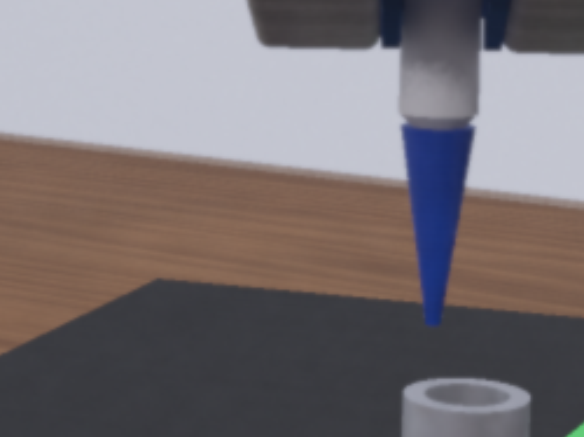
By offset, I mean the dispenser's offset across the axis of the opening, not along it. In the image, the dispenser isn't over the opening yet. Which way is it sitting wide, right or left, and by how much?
Left, 2.9 mm

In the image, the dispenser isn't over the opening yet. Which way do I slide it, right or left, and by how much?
Right, 2.9 mm
